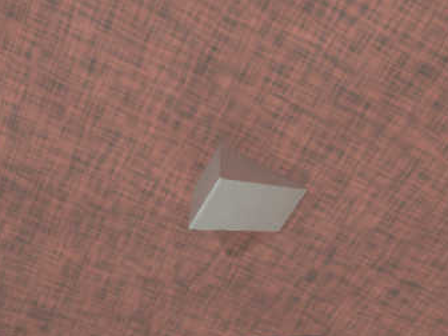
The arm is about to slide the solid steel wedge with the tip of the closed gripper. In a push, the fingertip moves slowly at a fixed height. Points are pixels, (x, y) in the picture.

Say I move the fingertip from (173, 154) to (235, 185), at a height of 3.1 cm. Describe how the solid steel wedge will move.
It slides, and turns clockwise by about 20° (seen from above).
